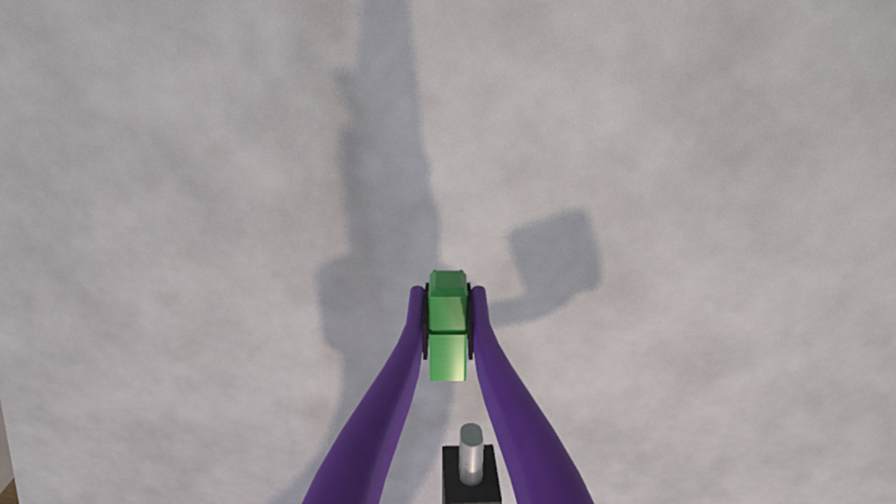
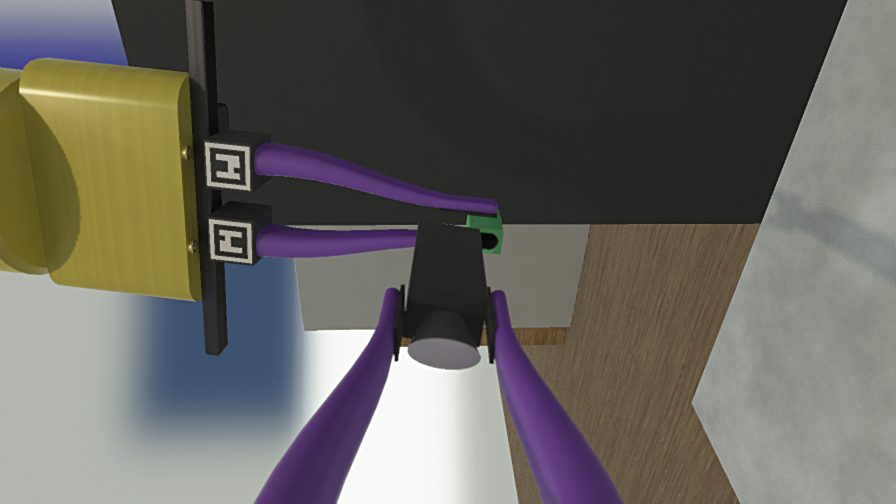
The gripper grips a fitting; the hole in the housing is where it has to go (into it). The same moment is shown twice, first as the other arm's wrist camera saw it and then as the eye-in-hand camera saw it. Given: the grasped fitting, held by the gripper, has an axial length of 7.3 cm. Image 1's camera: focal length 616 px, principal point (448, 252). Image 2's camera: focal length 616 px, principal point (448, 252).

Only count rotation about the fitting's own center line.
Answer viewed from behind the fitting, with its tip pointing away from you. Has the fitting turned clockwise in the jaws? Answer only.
Yes
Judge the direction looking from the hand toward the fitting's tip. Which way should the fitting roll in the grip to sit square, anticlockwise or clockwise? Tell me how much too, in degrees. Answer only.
Anticlockwise, 7°
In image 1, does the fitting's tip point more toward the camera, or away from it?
Toward
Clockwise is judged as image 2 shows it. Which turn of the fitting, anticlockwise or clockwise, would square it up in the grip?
Anticlockwise
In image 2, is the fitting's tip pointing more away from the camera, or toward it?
Away
